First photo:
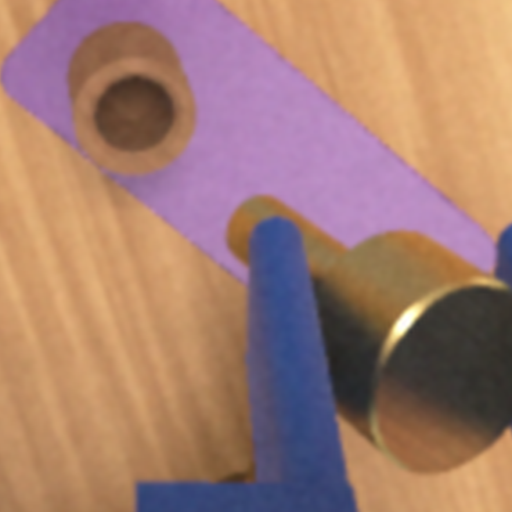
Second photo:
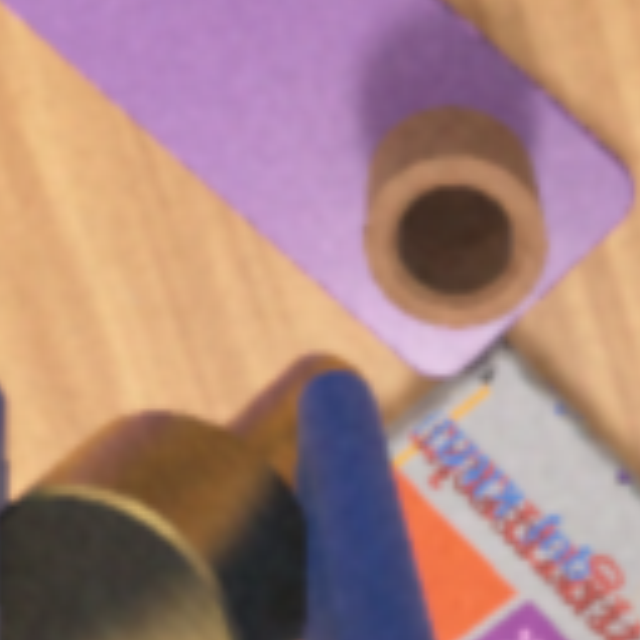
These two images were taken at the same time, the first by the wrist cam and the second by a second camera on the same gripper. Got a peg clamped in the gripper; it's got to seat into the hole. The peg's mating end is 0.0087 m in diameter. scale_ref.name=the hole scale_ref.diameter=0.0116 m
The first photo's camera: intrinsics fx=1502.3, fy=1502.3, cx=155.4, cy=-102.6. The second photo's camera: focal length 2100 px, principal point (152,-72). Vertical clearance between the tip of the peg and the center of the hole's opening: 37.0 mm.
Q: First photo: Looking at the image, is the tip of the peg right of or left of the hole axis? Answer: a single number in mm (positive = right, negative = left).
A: 10

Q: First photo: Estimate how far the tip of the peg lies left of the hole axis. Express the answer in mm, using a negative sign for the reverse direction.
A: -10

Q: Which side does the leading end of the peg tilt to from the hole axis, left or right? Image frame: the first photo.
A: Left

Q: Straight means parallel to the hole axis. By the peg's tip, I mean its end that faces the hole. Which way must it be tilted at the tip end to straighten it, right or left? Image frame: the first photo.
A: right
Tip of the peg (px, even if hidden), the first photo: (254,226)
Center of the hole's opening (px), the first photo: (135,117)
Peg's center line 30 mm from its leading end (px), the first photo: (404,338)
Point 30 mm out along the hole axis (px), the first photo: (158,206)
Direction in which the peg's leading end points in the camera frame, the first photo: [-0.45, -0.19, 0.87]
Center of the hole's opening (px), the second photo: (455,243)
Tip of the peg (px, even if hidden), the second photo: (330,400)
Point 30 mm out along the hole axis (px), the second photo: (464,369)
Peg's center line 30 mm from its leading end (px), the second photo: (160,572)
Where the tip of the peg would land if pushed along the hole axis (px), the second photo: (343,240)
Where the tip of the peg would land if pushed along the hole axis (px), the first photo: (210,113)
